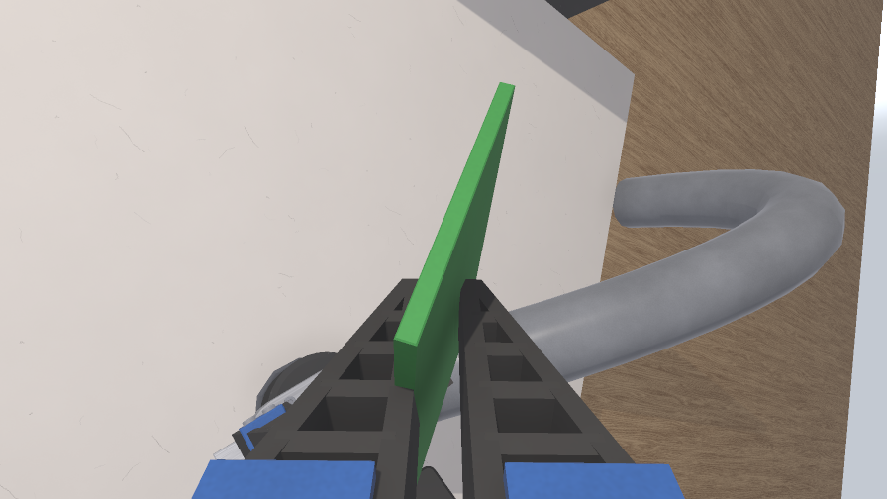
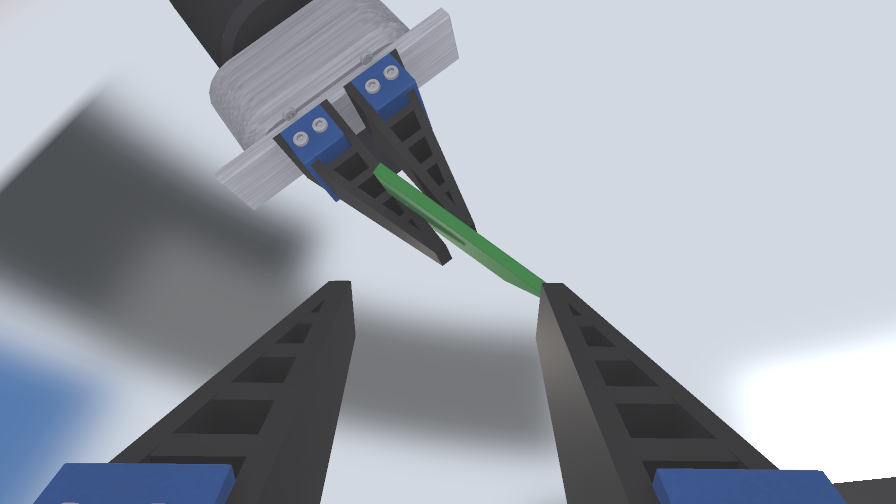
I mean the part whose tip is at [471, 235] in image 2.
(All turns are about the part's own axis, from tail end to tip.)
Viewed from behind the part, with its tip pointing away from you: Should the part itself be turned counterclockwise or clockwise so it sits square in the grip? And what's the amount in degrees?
17° counterclockwise

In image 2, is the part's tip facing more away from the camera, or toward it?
toward
